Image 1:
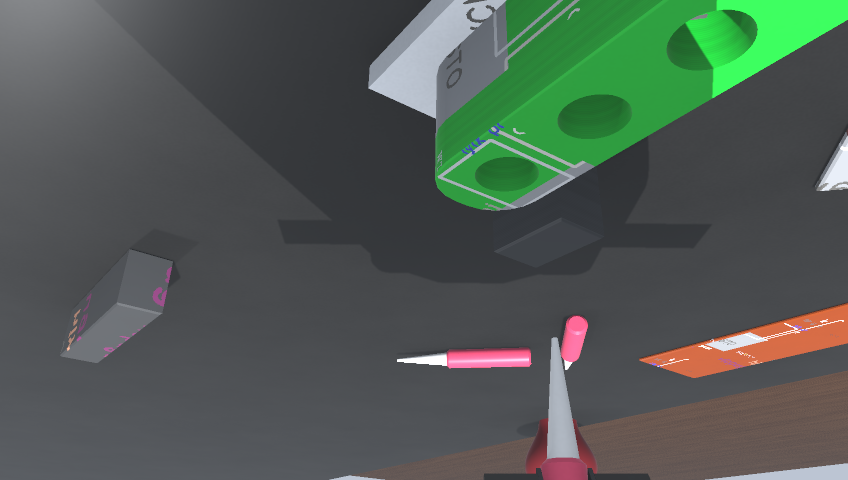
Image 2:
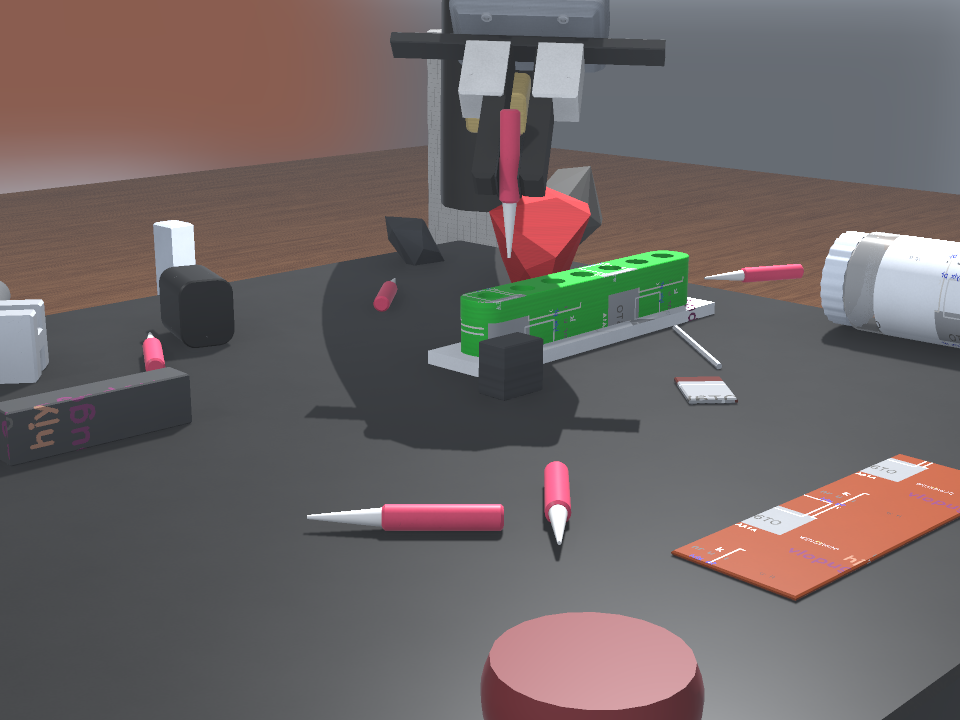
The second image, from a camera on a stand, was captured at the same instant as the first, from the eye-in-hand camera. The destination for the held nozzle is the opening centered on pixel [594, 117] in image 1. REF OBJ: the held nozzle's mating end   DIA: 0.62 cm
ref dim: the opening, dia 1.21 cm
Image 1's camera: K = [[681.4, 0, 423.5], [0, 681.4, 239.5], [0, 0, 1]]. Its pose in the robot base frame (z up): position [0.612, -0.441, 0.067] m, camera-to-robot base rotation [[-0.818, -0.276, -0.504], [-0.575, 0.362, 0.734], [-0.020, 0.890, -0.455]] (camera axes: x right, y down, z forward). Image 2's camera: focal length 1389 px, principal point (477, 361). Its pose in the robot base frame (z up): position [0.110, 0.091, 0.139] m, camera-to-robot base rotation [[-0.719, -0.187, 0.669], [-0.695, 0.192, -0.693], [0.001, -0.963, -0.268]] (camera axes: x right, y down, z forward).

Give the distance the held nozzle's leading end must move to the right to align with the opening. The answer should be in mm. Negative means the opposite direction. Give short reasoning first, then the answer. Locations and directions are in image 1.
Leading end at (554, 338), opening at (594, 117)
Gap along the axis ≈ 23.1 mm
Pushed straight in, it lands at (547, 239)
Its miss has a component of 56.1 px to the left
Scale that way ≈ 5.28 px/mm
Offset = 56.1 / 5.28 = 10.6 mm
Answer: +10.6
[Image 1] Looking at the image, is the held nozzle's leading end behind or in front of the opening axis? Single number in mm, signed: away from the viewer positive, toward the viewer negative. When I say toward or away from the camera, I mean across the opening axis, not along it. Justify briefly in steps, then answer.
Image 1: leading end at (554, 338), opening at (594, 117)
Image 2: leading end at (509, 257), opening at (522, 288)
Let g be the gap along the axis, d the offset away from image 1's camera, and s the offset to the right in image 1
s ≈ -10.6 mm
In image 1 it looks 43.5 mm out along the axis: 0.81 g + 0.59 d + 0.03 s = 43.5
In image 2 it looks 13.1 mm out along the axis: 0.98 g - 0.22 d + 0.02 s = 13.1
Solving: g = 23.1 mm, d = 42.5 mm
Answer: +42.5
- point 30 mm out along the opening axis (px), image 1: (613, 284)
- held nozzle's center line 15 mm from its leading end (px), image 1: (559, 411)
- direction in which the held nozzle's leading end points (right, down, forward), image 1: [0.02, -0.89, 0.46]
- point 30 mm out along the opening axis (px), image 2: (523, 224)
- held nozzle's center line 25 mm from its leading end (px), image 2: (509, 200)
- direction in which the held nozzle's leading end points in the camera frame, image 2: [0.00, 0.96, 0.27]
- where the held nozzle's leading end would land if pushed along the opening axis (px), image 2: (508, 309)
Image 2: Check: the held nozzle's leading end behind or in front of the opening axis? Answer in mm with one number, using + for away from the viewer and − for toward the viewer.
-43.6
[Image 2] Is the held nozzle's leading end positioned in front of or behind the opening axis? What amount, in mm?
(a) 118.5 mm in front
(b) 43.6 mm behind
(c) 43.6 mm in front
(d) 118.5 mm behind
c
